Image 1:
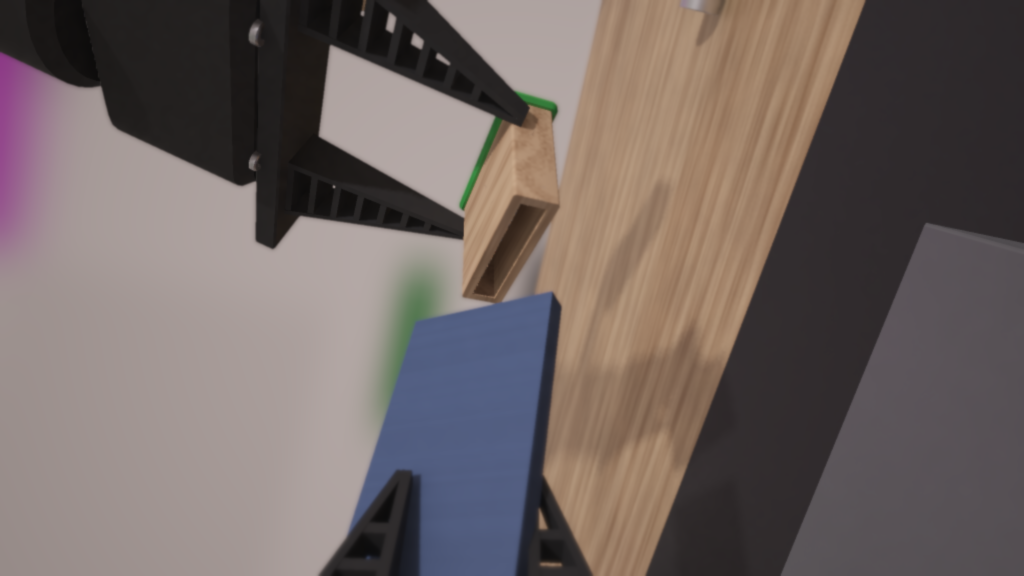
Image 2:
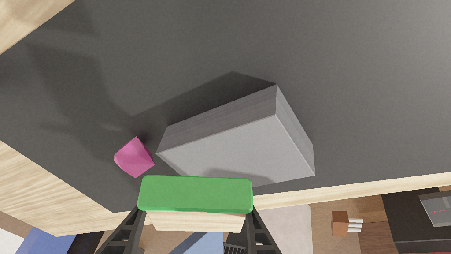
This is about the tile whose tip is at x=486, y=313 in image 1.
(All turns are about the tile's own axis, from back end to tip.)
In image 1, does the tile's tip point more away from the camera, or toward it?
Away
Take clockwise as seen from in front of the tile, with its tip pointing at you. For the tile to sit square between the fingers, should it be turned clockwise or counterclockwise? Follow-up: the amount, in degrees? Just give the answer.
28 degrees counterclockwise
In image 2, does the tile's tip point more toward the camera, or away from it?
Toward
